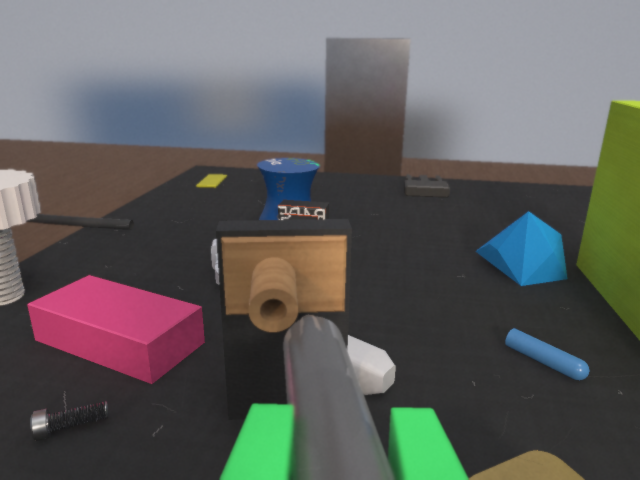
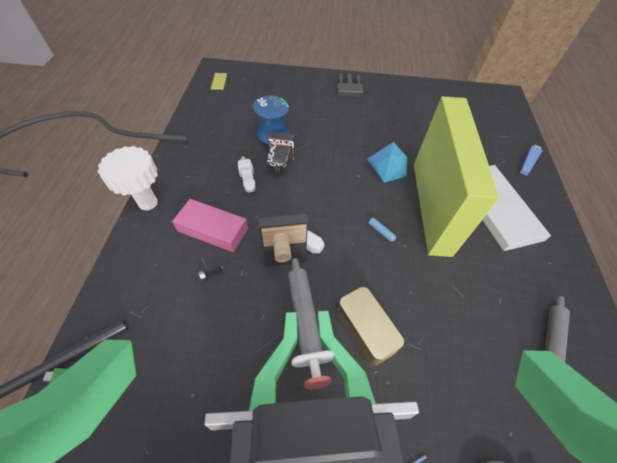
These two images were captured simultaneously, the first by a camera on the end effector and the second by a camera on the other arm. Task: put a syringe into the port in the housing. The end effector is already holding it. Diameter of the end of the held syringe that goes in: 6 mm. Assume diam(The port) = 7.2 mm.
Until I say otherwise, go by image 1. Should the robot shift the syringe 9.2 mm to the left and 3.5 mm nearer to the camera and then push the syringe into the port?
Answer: Not yet. Tilt the syringe's back end 10° further from the camera, pivoting on its leading end. Then make that move, and slide it straight in.
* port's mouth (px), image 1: [273, 310]
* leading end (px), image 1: [308, 323]
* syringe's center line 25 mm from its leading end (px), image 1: [317, 365]
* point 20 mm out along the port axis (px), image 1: [272, 354]
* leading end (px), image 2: [294, 260]
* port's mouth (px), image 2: [283, 258]
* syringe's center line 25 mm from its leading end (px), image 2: [299, 285]
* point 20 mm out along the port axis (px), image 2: [286, 280]
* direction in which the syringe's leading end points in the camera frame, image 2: [-0.17, -0.72, 0.67]
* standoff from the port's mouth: 1.6 mm
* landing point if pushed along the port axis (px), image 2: [294, 258]
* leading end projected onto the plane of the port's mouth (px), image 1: [308, 320]
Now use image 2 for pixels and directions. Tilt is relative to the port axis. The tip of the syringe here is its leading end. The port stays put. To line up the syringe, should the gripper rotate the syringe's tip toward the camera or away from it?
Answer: Rotate the tip 10° toward the camera.
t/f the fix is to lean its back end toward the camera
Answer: false
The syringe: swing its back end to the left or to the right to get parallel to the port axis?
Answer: left
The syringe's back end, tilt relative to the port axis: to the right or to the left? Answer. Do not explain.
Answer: right
